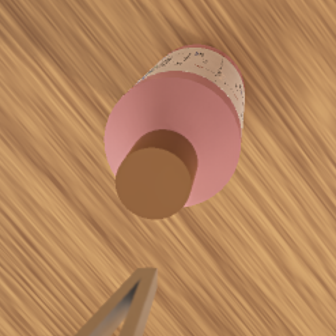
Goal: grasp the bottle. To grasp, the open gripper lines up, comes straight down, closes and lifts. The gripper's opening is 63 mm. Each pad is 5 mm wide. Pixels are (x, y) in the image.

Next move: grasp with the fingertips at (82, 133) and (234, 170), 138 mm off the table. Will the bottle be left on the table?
No.
